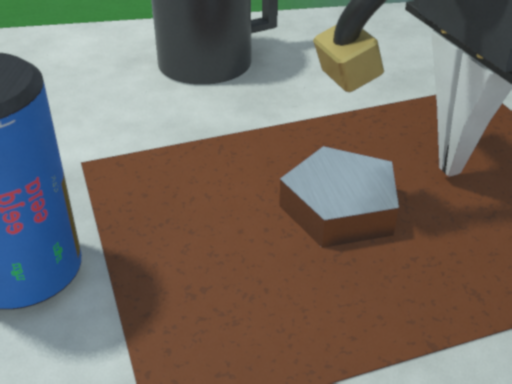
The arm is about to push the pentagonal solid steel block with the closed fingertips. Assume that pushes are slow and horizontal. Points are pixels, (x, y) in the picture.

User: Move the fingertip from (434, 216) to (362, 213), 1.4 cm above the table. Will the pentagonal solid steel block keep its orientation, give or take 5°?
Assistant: No.
